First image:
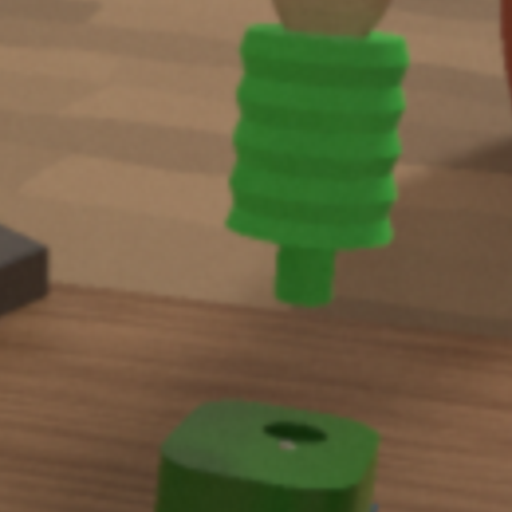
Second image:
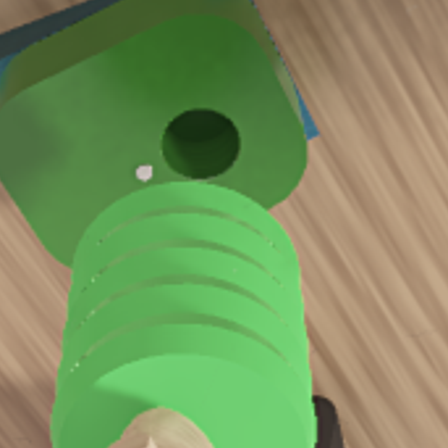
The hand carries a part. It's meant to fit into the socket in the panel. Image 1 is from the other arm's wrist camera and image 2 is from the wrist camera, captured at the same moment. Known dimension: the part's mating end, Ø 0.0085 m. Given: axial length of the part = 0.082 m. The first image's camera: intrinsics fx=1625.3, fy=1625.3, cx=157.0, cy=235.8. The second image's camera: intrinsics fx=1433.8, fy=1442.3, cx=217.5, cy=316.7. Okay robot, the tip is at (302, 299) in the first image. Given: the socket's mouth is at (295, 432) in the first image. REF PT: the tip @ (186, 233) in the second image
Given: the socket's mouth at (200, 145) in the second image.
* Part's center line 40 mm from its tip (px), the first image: (327, 21)
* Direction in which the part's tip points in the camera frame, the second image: [-0.01, -0.56, 0.83]
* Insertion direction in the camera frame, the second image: [-0.05, -0.56, 0.83]
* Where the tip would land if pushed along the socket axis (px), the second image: (181, 146)
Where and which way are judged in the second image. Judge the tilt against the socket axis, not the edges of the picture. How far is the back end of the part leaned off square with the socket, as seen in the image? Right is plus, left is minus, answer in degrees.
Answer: -2°
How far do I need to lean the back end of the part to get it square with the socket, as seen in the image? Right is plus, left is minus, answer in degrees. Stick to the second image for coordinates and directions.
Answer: 2°
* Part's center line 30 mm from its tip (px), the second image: (184, 397)
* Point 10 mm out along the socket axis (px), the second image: (204, 184)
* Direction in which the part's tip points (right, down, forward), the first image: [-0.07, 0.97, 0.22]
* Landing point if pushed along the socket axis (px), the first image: (286, 435)
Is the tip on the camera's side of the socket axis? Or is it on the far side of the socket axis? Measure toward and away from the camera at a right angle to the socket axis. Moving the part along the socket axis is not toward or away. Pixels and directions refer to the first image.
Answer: Camera's side
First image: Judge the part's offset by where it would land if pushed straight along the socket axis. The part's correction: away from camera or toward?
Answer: Away from the camera.
